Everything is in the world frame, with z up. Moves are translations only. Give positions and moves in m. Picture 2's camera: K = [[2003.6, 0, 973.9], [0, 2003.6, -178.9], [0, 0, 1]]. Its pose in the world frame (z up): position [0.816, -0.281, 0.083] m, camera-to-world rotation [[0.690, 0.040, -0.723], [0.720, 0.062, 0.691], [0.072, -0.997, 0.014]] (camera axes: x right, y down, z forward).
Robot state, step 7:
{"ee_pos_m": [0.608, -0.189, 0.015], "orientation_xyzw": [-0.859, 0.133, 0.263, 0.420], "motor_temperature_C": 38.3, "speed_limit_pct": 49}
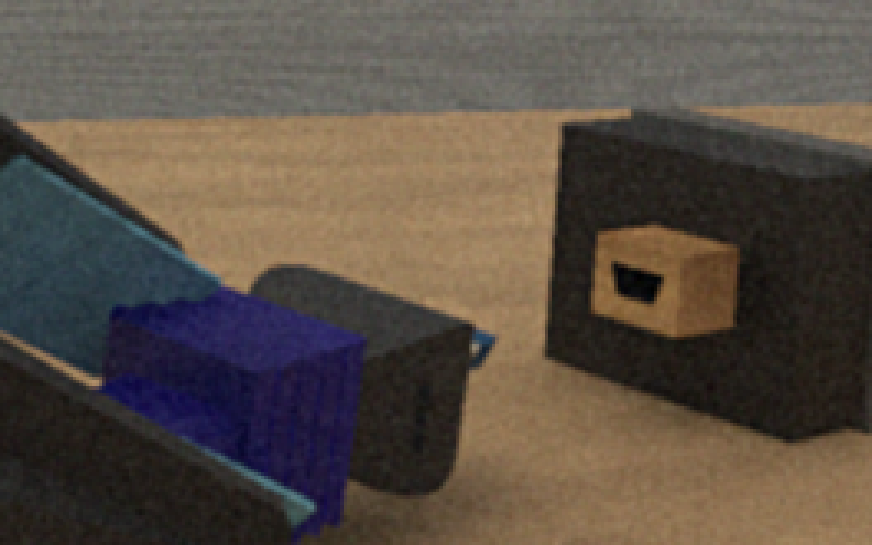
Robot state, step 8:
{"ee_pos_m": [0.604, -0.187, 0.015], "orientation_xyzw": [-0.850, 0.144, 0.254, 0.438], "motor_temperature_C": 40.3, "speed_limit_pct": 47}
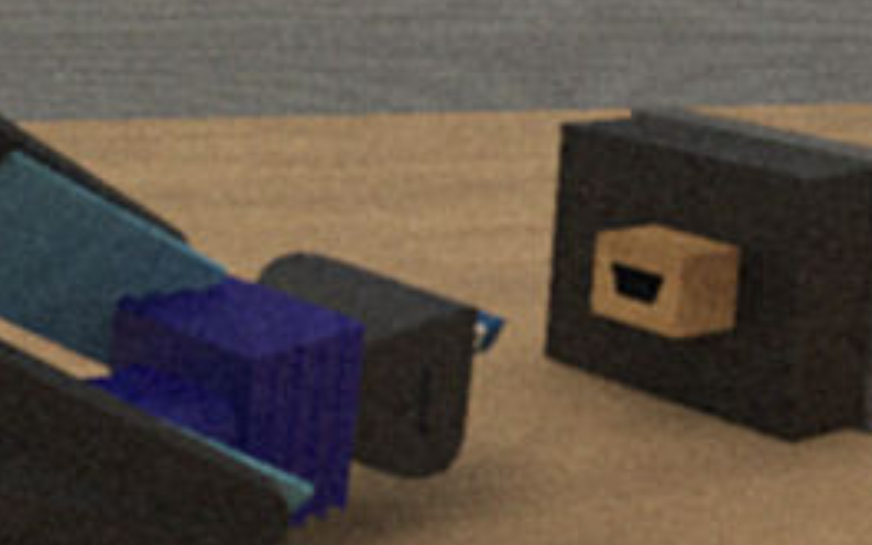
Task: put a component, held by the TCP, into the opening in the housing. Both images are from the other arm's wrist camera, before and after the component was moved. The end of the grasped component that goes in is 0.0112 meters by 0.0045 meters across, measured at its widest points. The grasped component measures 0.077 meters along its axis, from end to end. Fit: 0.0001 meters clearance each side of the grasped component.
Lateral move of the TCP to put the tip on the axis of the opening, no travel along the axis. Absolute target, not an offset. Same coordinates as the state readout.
[0.602, -0.187, 0.016]
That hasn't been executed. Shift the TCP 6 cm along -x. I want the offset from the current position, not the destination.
[-0.060, 0.000, 0.000]
